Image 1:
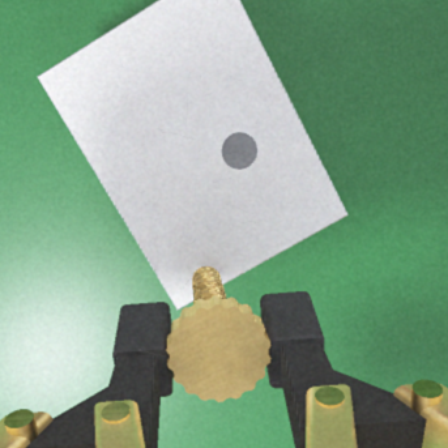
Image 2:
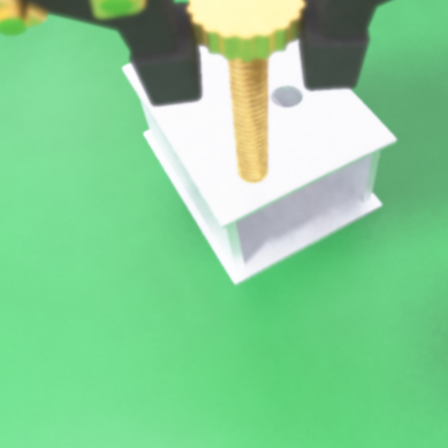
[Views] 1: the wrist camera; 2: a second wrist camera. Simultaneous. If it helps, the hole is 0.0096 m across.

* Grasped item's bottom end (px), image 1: (206, 279)
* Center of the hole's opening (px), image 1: (239, 150)
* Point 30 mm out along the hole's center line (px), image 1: (247, 149)
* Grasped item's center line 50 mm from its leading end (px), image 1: (218, 349)
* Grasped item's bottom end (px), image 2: (253, 171)
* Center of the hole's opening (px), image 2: (286, 96)
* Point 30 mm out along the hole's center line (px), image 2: (285, 13)
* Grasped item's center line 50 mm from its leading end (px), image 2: (246, 10)
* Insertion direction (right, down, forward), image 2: [0.00, 0.43, 0.90]
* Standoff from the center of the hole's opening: 7.6 mm
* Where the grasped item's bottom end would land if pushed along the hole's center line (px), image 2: (255, 189)
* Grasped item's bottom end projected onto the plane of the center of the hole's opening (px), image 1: (206, 274)
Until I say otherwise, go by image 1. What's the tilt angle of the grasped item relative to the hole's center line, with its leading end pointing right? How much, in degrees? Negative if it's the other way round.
-2.3
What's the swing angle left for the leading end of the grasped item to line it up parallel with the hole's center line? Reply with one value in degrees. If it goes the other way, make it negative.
-2.3
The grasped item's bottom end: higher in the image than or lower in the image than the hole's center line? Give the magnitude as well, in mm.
Lower, 33.0 mm
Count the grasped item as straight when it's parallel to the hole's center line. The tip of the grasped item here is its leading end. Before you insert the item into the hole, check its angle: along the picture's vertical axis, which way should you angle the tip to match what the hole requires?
Down
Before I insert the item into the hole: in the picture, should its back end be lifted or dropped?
Lifted
